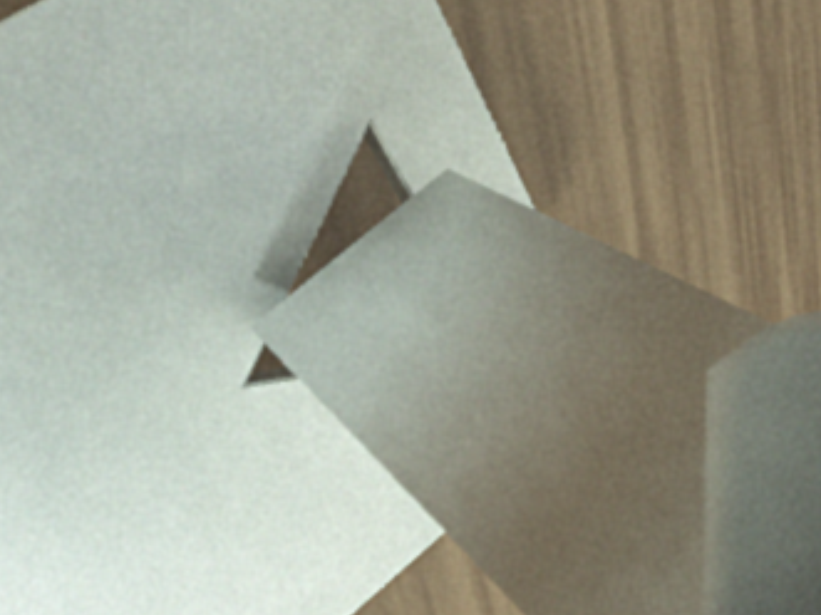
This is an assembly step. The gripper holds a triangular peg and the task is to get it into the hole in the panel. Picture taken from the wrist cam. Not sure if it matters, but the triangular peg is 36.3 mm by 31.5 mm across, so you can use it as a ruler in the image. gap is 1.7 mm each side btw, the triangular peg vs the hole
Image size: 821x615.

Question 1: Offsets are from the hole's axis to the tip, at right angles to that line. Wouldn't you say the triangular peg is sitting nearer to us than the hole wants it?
Yes
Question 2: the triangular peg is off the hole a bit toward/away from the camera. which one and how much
toward, 1.1 mm
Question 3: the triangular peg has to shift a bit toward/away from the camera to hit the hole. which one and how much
away, 1.1 mm
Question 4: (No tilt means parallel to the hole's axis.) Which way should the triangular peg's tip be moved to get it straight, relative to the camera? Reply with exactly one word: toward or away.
away
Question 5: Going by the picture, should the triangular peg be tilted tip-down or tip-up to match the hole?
tip-down
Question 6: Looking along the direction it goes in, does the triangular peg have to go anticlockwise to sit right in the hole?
Yes
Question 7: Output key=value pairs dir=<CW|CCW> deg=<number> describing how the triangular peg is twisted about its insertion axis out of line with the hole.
dir=CW deg=24
